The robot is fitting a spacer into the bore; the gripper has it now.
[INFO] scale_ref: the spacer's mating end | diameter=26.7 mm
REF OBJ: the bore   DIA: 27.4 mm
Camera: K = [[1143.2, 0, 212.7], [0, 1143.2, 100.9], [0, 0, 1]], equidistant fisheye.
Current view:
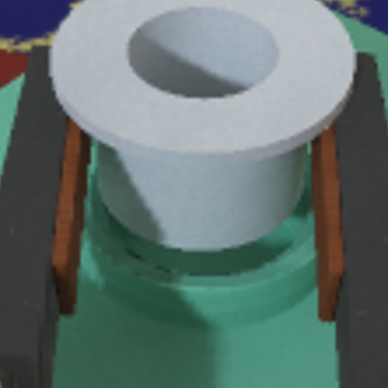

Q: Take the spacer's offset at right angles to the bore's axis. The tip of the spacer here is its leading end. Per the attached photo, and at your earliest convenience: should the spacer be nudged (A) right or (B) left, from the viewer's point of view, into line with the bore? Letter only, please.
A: A
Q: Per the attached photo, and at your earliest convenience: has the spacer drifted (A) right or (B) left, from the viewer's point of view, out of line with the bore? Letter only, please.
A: B
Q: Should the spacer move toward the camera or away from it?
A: away
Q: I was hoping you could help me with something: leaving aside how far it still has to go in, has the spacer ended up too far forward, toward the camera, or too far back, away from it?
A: forward
